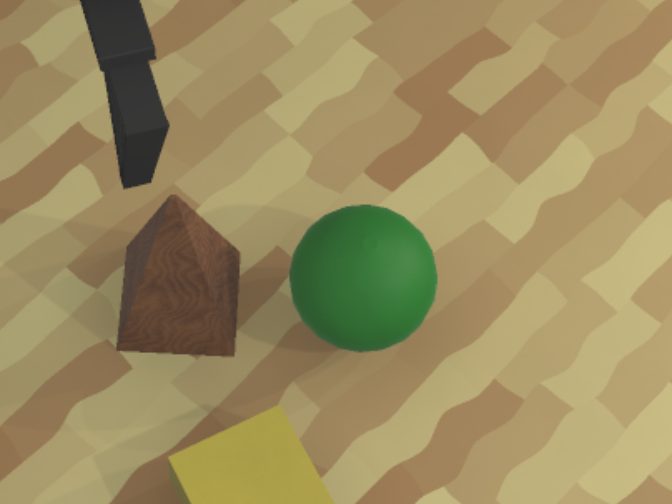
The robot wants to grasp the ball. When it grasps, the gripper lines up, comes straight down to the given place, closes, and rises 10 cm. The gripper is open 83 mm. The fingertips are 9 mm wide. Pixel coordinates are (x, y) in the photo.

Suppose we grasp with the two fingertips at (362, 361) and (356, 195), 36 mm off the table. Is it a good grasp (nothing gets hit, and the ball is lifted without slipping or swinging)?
Yes
